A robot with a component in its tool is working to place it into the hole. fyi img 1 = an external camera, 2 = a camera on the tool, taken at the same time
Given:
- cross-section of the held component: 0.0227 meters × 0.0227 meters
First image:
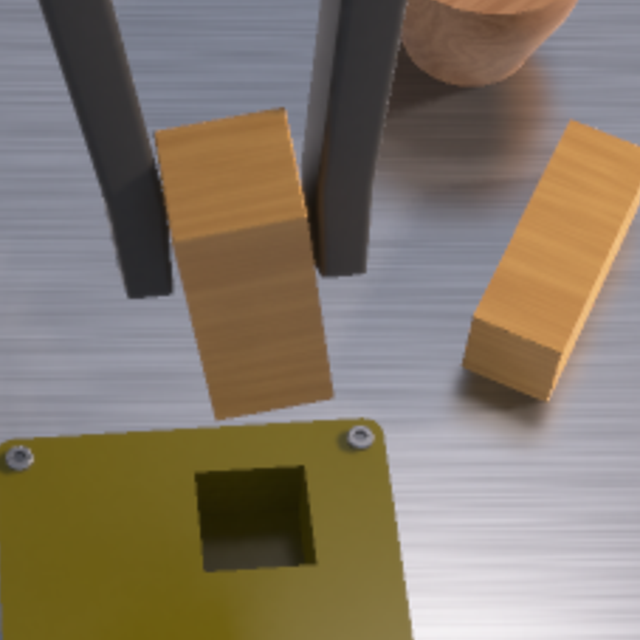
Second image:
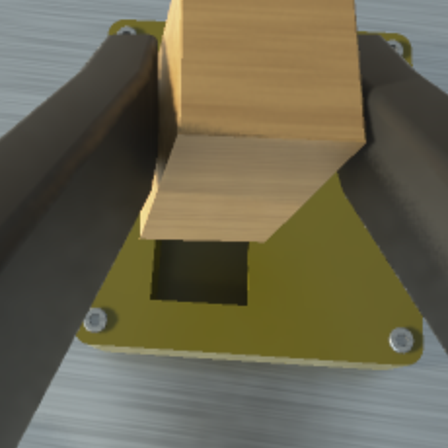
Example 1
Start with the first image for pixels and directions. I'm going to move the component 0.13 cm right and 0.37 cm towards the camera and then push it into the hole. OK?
No. That move goes the wrong way. Swing the component's top 8 degrees right and 4 degrees away from the camera, pivoting on its tip. Twist it 3 degrees clockwise, as seen from its top. Move the component 0.13 cm right and 0.37 cm away from the camera. Then guide it straight in.
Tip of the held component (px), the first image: [265, 358]
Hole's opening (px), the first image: [255, 518]
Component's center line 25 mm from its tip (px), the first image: [252, 293]
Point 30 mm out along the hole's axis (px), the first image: [262, 449]
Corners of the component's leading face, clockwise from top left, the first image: [198, 318], [314, 296], [334, 399], [215, 422]
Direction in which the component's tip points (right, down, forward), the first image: [0.08, 0.49, 0.86]
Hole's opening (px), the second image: [201, 251]
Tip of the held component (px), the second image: [202, 177]
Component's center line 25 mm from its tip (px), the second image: [222, 139]
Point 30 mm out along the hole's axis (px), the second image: [197, 232]
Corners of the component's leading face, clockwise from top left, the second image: [144, 115], [261, 120], [264, 242], [139, 239]
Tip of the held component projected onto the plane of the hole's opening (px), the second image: [210, 238]
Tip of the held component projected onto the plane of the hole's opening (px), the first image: [247, 532]
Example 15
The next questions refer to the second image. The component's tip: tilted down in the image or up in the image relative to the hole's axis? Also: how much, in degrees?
2 degrees down
